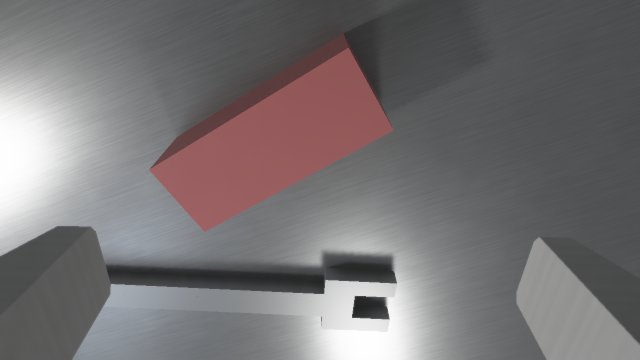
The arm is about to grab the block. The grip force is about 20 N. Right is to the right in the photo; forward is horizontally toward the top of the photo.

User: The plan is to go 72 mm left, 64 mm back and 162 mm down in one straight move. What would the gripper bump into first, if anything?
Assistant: The block
